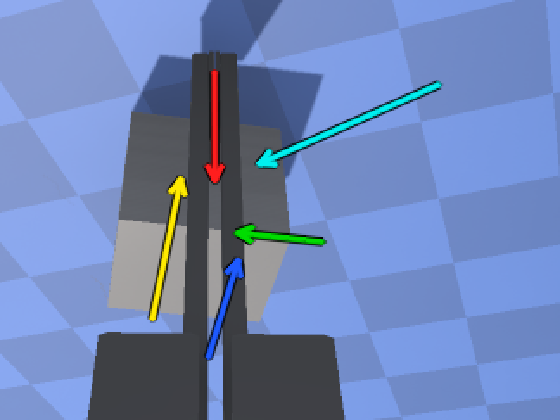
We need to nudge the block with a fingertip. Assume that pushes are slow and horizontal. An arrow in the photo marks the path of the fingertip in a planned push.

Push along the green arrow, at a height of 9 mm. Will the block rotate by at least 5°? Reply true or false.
true
